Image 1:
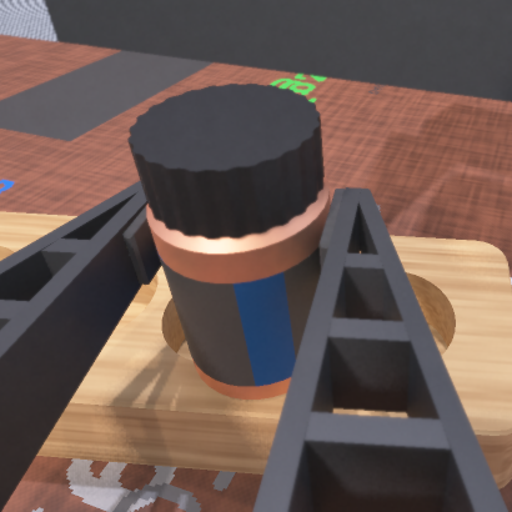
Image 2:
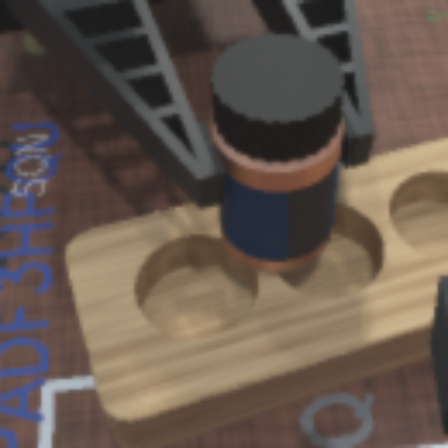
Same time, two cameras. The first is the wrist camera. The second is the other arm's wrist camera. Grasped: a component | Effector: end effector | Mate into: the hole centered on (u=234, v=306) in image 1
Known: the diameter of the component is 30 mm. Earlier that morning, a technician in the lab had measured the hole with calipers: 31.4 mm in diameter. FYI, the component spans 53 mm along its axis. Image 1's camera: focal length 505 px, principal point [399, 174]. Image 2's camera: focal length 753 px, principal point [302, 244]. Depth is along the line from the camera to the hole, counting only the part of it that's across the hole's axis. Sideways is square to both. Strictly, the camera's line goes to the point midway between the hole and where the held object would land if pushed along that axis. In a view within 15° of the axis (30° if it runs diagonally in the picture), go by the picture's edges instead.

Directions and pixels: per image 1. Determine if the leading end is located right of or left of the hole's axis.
right
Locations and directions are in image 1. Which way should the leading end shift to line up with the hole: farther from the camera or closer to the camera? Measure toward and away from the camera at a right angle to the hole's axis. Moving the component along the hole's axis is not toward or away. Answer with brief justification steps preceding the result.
Image 1: leading end at [268, 340], hole at [234, 306]
Image 2: leading end at [276, 229], hole at [326, 247]
Let g be the gap along the axis, d the offset away from image 1's camera, and s the offset to the right in image 1
s ≈ 5.7 mm
In image 1 it looks -8.8 mm out along the axis: 0.72 g + 0.7 d - 0.02 s = -8.8
In image 2 it looks 2.9 mm out along the axis: 0.57 g - 0.48 d - 0.66 s = 2.9
Solving: g = 0.7 mm, d = -13.1 mm
Final answer: farther
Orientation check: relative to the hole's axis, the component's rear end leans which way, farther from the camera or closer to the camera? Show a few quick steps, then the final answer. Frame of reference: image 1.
If it were straight, the component would be seen about 42° from end-on
It's seen about 39° from end-on
Its rear end leans 42 - 39 = 3° closer to the camera, so its leading end points farther from the camera
Final answer: closer
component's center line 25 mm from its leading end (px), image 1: [252, 254]
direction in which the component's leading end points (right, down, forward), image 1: [-0.03, 0.83, 0.56]
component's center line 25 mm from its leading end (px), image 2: [277, 166]
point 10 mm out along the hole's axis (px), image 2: [329, 225]
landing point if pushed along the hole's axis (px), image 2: [276, 231]
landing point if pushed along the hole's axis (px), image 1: [268, 342]
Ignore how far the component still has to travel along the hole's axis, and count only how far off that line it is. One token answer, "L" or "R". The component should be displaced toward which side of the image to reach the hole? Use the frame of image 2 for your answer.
R
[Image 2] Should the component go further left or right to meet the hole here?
right
